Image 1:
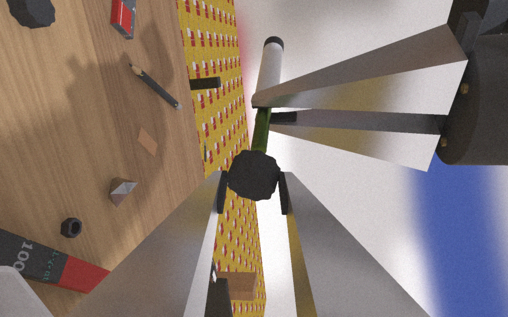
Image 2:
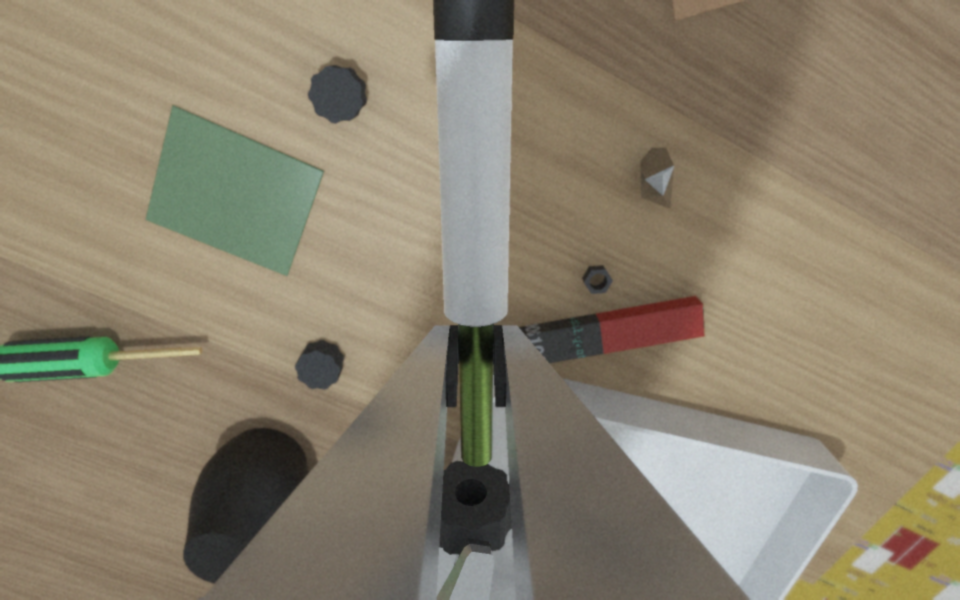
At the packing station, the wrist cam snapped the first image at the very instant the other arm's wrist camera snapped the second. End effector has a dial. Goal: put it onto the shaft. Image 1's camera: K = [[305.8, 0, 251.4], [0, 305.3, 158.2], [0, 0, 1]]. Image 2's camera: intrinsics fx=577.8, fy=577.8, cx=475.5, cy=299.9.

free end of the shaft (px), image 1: [258, 150]
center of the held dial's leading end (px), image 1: [257, 165]
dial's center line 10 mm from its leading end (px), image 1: [251, 181]
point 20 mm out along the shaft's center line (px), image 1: [254, 180]
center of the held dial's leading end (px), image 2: [470, 492]
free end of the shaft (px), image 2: [476, 455]
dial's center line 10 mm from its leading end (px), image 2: [471, 514]
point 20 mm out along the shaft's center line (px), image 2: [477, 511]
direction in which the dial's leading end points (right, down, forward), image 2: [-0.01, -0.82, -0.57]
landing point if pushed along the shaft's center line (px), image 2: [470, 457]
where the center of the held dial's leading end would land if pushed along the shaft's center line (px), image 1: [259, 148]

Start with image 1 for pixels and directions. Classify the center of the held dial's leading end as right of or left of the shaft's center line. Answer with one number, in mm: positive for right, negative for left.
+0.4

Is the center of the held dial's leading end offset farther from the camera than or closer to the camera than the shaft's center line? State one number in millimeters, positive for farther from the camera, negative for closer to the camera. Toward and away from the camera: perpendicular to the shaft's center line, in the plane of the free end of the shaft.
-1.8

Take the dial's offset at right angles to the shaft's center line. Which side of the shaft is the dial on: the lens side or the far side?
the lens side

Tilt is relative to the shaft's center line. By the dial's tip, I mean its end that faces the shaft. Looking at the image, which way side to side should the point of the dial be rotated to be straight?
Left

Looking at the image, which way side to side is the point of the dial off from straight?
Right

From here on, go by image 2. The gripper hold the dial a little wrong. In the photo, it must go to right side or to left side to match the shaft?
Right side

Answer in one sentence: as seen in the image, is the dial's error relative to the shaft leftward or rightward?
Its error is leftward.
